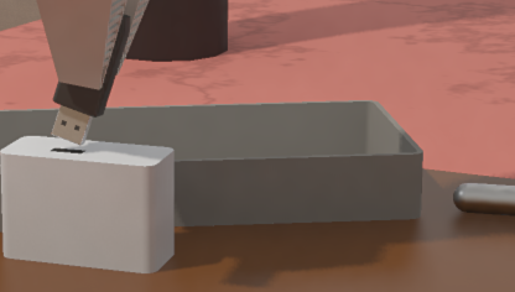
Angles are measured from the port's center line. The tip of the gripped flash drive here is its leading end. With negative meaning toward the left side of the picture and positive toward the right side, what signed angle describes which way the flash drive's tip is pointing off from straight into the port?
-18°
